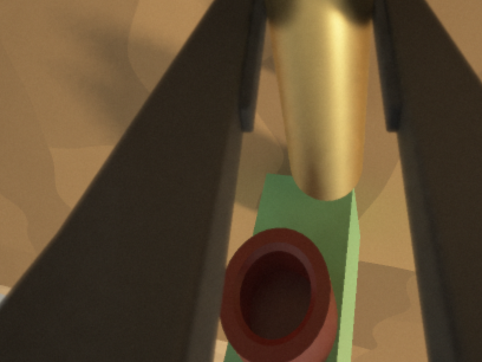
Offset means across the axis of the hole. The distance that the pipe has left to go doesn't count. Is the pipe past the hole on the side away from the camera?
Yes
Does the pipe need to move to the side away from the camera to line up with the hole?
No
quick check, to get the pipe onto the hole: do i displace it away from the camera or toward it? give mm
toward the camera, 11.7 mm
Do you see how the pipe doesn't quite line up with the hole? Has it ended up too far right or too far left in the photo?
It's ended up too far right.
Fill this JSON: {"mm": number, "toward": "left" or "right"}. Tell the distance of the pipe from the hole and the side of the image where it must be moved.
{"mm": 19.7, "toward": "left"}
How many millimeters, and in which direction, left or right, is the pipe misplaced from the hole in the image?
19.7 mm, right
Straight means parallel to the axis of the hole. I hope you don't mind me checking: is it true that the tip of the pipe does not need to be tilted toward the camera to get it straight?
No
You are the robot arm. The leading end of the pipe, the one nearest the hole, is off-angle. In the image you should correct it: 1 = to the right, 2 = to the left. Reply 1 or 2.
1
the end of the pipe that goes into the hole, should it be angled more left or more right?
right
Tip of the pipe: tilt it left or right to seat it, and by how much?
Right by 3°
